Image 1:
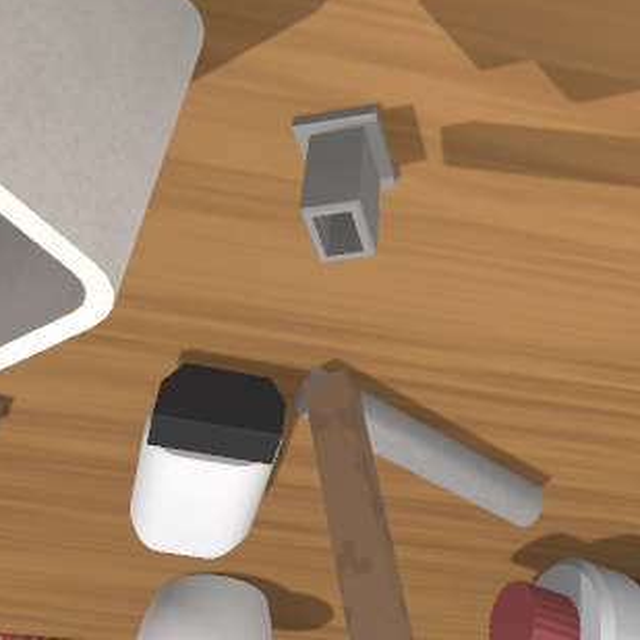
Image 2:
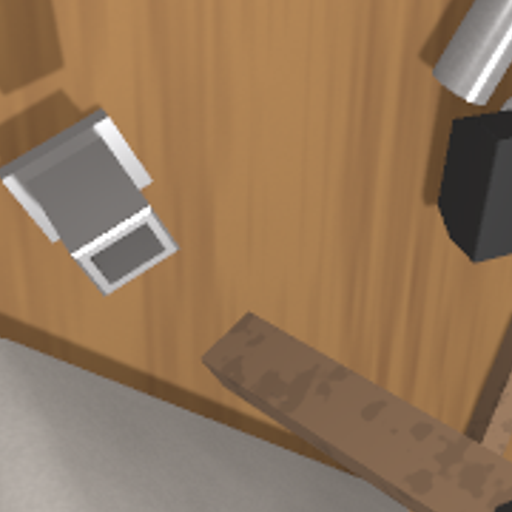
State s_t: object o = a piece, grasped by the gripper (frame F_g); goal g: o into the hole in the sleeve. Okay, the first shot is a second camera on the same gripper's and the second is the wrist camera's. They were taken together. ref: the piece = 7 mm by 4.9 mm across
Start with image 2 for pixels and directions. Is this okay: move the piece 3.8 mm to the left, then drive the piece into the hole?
No. Swing the piece's back end 14° to the left and 12° away from the viewer, pivoting on its leading end. Then make that move, and slide it straight in.
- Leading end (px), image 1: (331, 387)
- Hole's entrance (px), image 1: (338, 234)
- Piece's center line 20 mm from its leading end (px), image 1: (368, 568)
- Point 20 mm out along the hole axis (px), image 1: (326, 358)
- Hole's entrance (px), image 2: (128, 253)
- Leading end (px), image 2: (236, 348)
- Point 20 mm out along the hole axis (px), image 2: (199, 361)
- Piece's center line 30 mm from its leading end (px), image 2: (414, 459)
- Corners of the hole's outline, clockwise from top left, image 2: (88, 258), (146, 222), (166, 249), (110, 285)
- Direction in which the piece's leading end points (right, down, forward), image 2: [-0.71, -0.28, 0.64]
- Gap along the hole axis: 21.1 mm
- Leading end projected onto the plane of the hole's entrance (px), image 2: (158, 237)
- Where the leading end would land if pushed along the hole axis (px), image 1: (342, 254)
